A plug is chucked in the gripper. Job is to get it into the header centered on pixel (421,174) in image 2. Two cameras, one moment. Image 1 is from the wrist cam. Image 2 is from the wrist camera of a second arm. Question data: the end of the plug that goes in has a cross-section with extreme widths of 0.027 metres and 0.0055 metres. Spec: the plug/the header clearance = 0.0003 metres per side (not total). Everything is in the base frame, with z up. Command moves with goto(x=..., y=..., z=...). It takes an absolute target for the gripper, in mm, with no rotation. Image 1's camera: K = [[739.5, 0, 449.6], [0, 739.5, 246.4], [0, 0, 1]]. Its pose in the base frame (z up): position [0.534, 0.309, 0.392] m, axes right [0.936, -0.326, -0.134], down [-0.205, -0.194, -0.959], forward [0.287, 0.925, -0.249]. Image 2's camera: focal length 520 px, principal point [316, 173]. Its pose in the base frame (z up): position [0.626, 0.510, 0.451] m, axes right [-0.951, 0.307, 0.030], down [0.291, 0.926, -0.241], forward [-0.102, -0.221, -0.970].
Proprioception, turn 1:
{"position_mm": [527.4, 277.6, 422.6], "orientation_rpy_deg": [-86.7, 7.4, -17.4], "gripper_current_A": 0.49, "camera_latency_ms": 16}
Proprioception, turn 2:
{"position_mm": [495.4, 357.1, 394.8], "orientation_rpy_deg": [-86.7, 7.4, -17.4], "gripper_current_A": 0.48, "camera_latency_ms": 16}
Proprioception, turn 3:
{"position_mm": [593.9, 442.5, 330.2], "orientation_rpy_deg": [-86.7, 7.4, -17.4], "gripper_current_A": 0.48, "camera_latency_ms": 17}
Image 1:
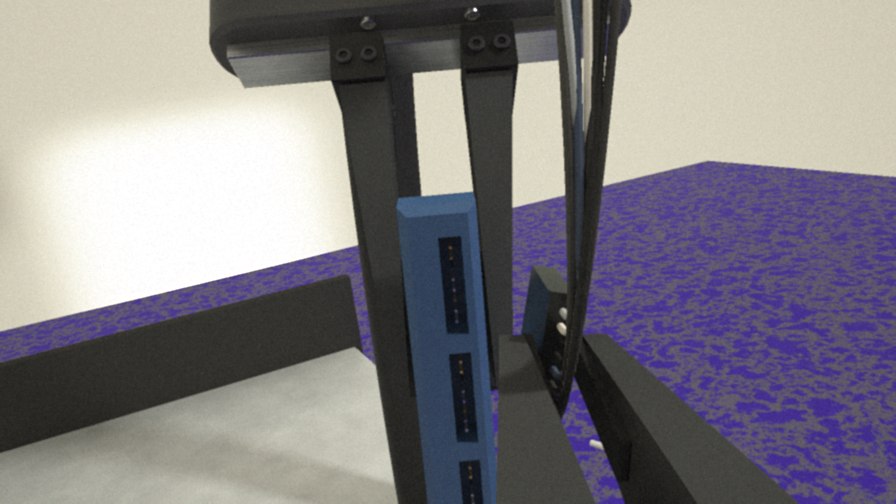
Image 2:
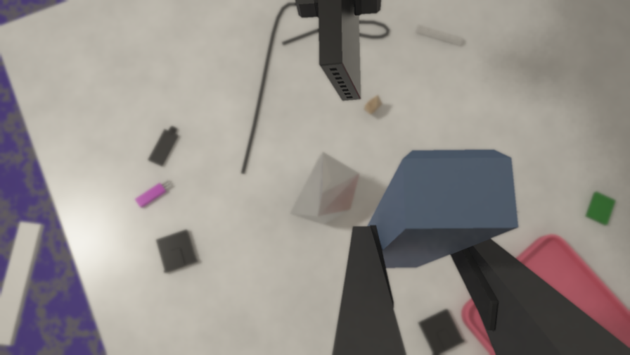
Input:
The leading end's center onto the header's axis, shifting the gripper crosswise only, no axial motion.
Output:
goto(x=576.7, y=447.9, z=333.7)
